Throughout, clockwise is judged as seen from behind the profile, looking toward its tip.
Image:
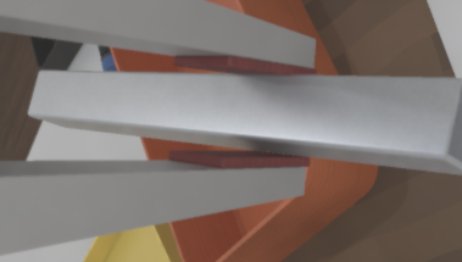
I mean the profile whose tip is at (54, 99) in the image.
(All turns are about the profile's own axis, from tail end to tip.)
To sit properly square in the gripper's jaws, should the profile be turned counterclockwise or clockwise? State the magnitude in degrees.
counterclockwise, 14.2 deg

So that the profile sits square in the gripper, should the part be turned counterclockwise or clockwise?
counterclockwise
